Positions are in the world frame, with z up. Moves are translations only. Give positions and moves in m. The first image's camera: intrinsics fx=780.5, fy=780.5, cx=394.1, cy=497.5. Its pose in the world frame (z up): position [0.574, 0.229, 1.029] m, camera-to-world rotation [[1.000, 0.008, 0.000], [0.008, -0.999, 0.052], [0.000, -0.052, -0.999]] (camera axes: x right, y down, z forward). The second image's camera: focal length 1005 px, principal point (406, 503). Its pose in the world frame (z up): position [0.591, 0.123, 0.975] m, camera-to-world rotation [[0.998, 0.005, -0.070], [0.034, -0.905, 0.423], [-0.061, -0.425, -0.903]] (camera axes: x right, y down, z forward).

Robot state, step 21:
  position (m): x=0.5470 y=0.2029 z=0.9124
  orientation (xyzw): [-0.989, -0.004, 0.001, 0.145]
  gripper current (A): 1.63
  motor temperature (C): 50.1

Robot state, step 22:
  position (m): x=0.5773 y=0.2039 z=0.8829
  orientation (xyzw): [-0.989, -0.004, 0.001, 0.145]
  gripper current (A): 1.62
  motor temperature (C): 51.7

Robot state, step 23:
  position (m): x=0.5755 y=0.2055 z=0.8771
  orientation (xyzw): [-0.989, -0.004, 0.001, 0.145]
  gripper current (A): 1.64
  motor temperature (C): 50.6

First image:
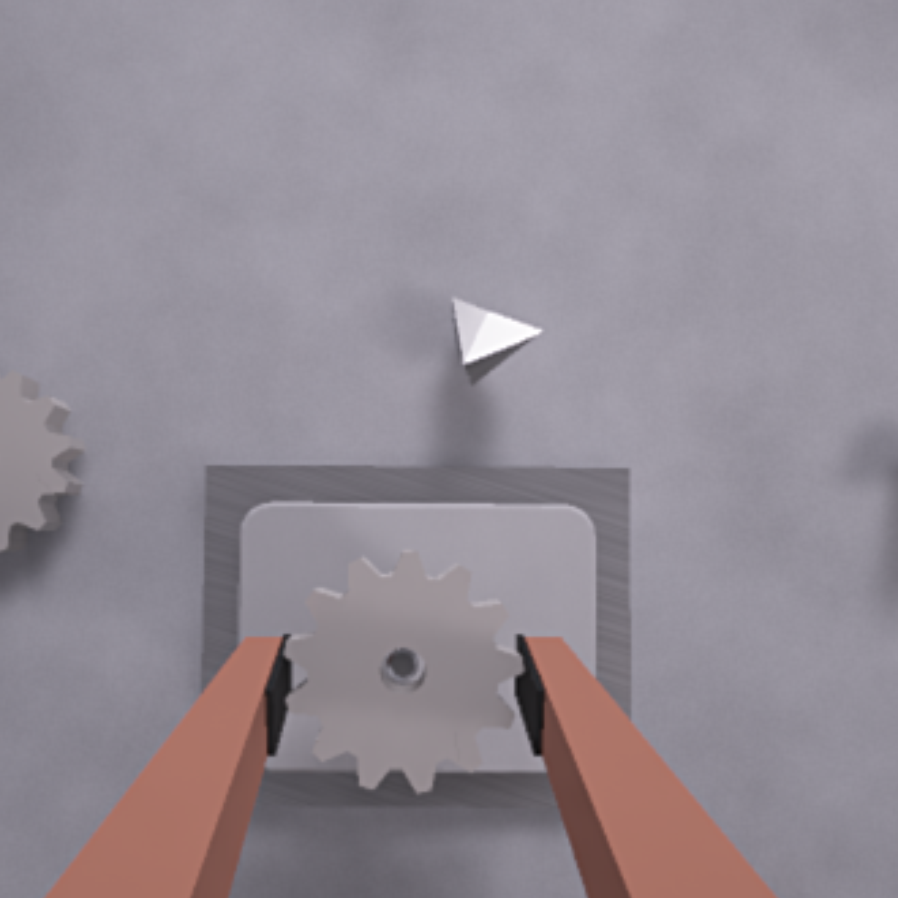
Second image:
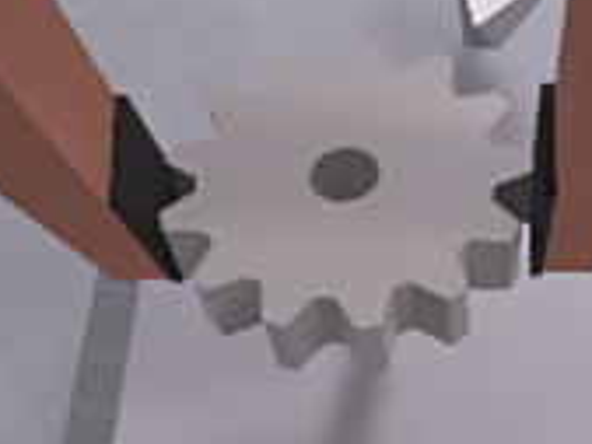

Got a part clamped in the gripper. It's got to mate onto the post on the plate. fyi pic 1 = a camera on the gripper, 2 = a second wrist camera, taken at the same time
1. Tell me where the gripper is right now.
x=0.5755 y=0.2055 z=0.8771
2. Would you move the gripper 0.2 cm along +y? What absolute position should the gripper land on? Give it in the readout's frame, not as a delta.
x=0.5755 y=0.2075 z=0.8771
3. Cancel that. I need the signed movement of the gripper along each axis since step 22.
x=-0.0018 y=0.0016 z=-0.0058
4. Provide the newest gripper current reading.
1.64 A
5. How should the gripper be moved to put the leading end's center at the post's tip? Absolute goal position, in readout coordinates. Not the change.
x=0.5755 y=0.2046 z=0.8739
